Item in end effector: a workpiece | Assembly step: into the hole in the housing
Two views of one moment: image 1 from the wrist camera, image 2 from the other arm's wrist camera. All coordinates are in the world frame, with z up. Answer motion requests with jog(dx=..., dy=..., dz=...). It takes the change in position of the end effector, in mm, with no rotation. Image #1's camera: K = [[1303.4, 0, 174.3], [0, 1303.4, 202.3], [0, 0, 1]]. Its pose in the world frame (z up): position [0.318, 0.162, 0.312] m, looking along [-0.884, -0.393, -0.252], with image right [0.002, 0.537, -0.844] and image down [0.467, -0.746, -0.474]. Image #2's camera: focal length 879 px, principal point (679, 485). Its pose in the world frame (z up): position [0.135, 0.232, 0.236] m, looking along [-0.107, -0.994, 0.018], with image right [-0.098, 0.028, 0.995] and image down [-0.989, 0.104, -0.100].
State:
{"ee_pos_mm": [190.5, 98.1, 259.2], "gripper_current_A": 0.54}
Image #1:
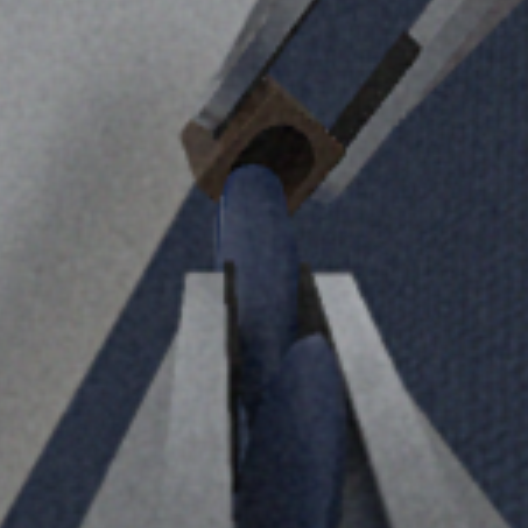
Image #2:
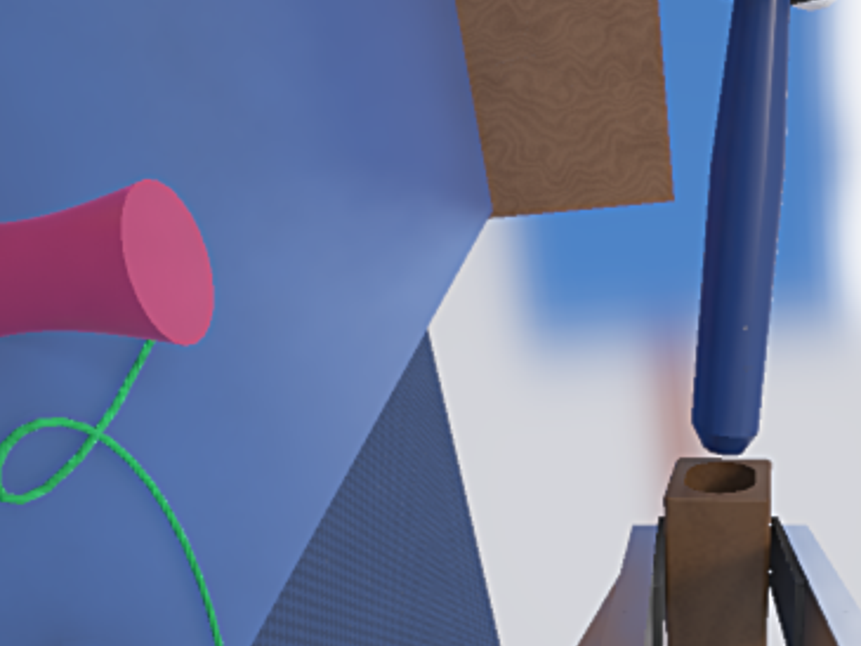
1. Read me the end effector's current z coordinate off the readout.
259.2
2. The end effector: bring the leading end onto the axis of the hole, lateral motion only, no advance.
jog(dx=-1.4, dy=6.2, dz=-0.9)
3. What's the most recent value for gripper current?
0.54 A
